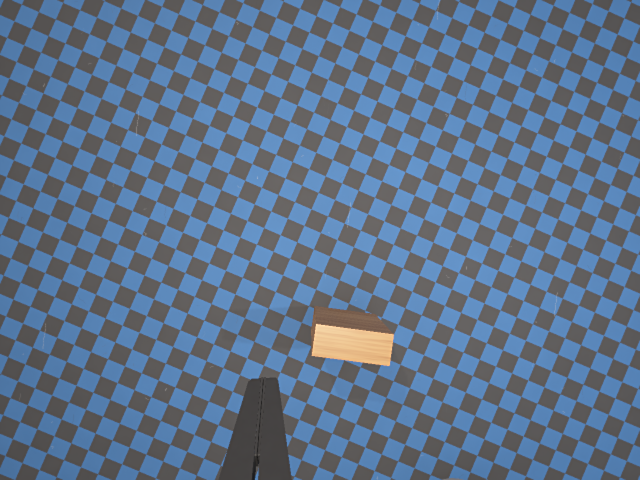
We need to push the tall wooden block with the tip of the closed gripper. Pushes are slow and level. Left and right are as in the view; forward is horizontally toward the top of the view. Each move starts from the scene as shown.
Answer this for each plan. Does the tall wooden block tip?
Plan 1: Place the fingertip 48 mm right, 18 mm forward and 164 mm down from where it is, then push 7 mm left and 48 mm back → Yes.
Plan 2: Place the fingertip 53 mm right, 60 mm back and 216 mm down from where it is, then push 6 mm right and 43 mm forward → No.
